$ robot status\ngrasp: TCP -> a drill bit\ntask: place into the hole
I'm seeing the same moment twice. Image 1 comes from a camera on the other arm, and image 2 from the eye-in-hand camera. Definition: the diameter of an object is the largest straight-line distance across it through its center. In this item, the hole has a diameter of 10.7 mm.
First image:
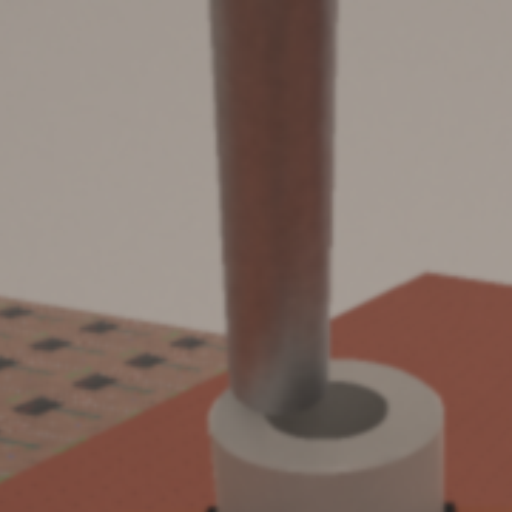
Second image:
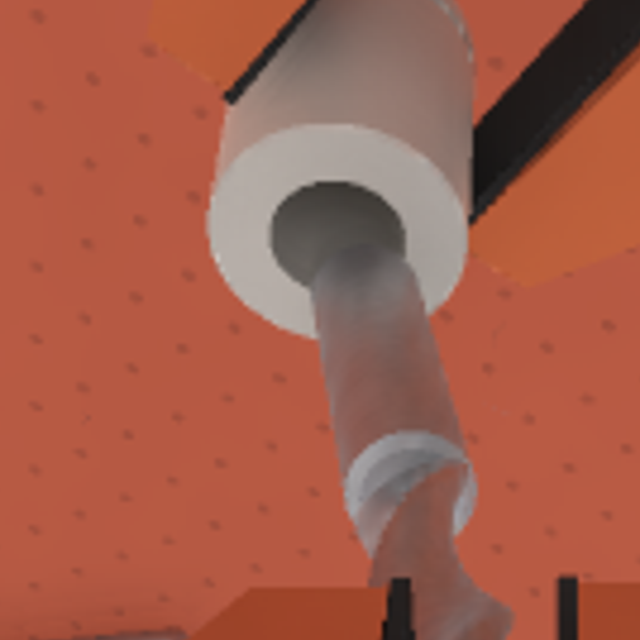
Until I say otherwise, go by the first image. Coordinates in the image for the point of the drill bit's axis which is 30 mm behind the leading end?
(274, 81)
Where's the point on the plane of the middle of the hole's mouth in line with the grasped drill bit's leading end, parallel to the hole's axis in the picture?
(279, 399)
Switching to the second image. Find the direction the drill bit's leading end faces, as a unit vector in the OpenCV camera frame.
[-0.17, -0.49, 0.85]
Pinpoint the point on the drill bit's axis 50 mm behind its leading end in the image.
(426, 560)
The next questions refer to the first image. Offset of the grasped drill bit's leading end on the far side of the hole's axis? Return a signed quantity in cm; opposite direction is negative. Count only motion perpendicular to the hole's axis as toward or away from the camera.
0.2
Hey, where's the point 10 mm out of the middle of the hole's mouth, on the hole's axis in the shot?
(321, 300)
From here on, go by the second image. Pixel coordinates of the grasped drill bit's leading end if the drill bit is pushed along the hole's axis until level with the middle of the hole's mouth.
(366, 284)
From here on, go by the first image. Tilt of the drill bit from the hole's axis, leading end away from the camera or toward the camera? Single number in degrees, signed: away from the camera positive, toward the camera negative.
18
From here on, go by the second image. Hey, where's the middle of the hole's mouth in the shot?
(338, 239)
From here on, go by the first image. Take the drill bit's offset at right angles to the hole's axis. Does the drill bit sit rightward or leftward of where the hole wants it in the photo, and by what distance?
Leftward, 4 mm
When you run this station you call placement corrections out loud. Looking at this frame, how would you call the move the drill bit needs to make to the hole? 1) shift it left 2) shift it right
2
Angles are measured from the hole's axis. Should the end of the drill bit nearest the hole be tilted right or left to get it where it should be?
right
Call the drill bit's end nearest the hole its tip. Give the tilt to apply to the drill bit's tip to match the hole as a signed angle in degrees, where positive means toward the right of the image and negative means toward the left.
+2°
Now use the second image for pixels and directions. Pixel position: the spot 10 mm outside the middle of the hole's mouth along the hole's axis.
(329, 316)
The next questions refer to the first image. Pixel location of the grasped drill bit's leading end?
(279, 386)
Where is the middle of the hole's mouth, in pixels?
(326, 409)
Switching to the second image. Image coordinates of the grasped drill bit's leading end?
(365, 293)
